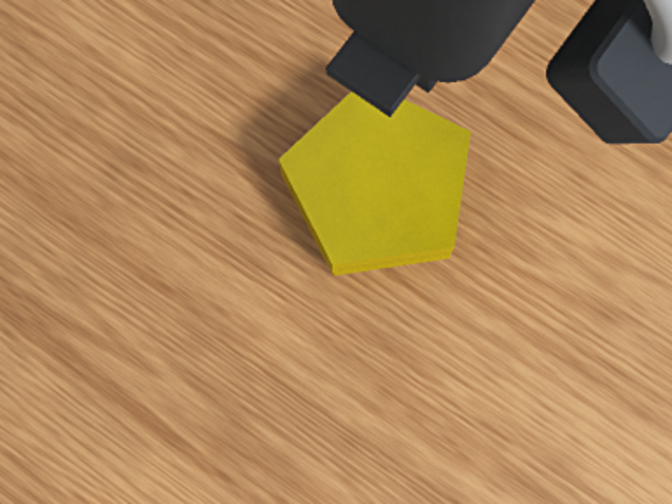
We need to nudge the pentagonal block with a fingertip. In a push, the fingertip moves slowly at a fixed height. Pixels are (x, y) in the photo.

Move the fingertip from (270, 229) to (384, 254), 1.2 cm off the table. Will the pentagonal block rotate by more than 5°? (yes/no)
yes
